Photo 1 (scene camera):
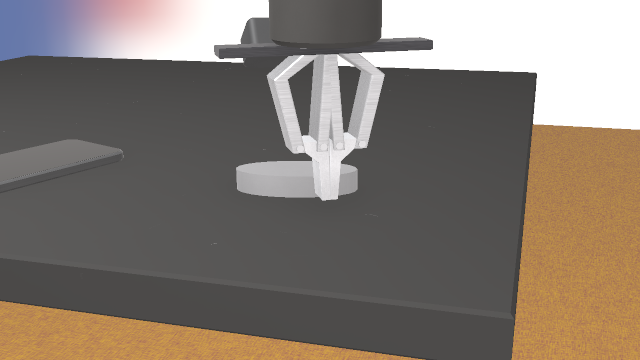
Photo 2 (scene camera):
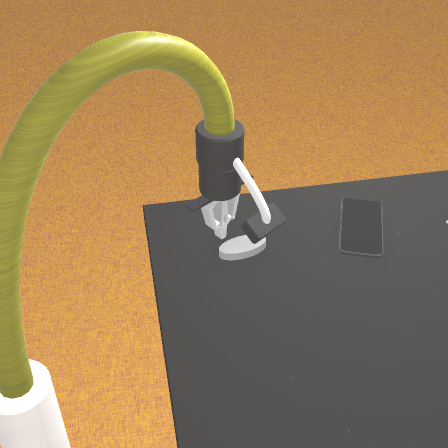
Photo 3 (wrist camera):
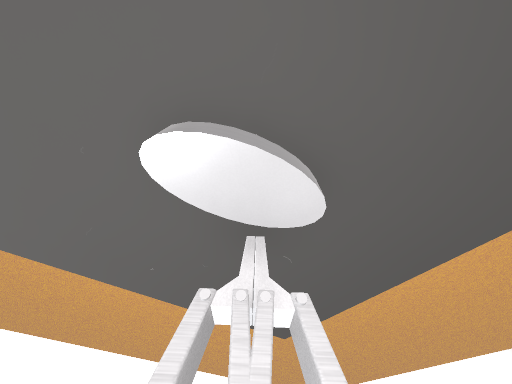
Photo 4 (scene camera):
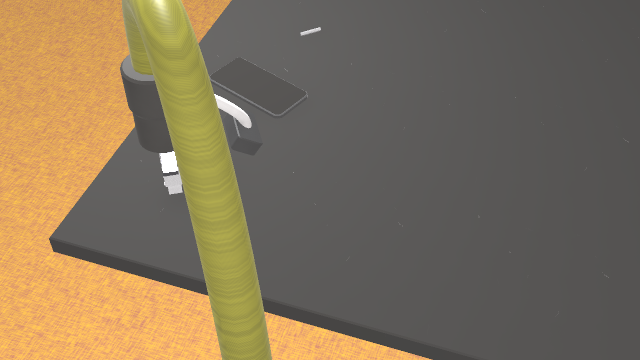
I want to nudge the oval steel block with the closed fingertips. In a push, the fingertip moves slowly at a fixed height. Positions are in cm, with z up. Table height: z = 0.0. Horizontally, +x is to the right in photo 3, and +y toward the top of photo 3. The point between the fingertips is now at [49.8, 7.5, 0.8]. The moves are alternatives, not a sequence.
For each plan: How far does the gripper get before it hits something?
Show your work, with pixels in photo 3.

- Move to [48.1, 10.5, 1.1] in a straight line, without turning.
Path of the gripper's tip: [255, 246] to [222, 210]
Height above the table: 0.8 cm to 1.1 cm
After 1.9 cm, a finger hits the oval steel block at [247, 223].
Answer: About 1.9 cm

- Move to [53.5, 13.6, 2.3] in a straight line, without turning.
Path of the gripper's tip: [255, 246] to [357, 169]
Height above the table: 0.8 cm to 2.3 cm
After 1.8 cm, a finger hits the oval steel block at [274, 226].
Answer: About 1.8 cm

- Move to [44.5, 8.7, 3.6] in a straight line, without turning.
Path of the gripper's tip: [255, 246] to [140, 274]
Height above the table: 0.8 cm to 3.6 cm
Nothing is in the way.
Answer: All the way

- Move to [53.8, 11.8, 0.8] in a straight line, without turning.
Path of the gripper's tip: [255, 246] to [338, 188]
Height above the table: 0.8 cm to 0.8 cm
After 1.9 cm, a finger hits the oval steel block at [281, 227].
Answer: About 1.9 cm
